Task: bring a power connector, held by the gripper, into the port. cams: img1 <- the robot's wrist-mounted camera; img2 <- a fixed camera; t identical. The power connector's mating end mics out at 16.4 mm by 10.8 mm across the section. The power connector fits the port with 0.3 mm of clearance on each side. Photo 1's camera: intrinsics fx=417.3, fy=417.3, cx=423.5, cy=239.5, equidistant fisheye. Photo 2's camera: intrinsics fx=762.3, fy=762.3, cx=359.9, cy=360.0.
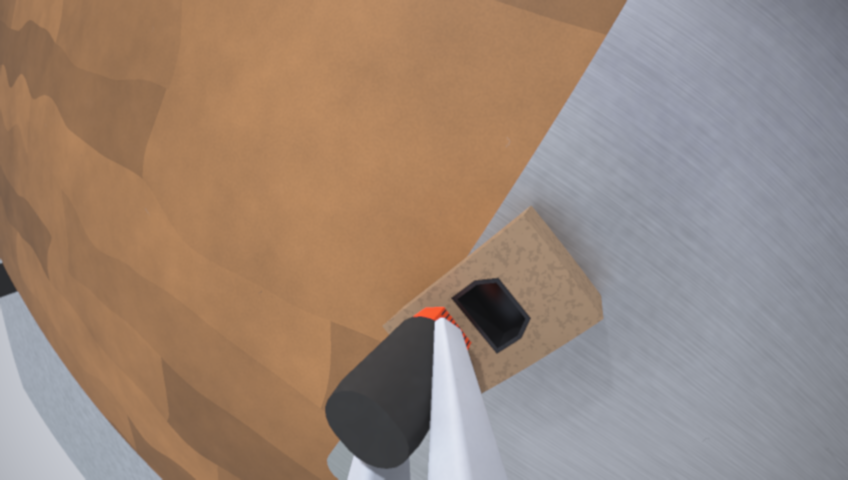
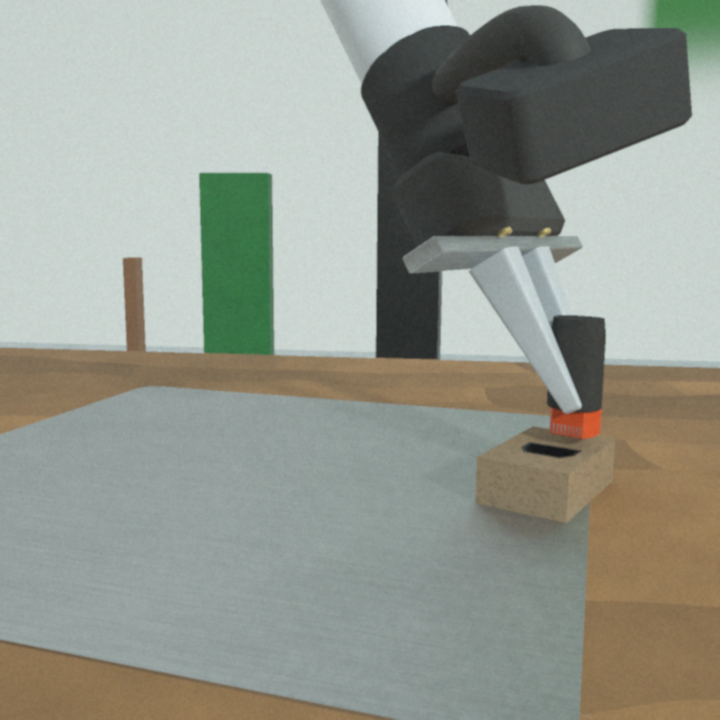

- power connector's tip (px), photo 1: (442, 334)
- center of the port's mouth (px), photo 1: (494, 312)
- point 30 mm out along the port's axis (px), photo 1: (461, 372)
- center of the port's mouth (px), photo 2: (548, 450)
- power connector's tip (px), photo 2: (572, 433)
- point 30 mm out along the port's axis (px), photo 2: (552, 366)
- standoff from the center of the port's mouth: 4 mm
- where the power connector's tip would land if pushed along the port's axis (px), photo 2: (571, 443)
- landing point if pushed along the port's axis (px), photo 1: (447, 328)
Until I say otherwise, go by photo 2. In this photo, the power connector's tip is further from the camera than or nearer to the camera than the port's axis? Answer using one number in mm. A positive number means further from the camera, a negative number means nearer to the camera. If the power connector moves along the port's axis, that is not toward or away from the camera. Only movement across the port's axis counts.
11
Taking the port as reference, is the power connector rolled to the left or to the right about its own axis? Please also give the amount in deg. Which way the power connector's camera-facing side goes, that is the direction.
2 degrees left
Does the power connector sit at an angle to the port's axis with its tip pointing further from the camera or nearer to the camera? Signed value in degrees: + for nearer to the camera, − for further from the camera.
0
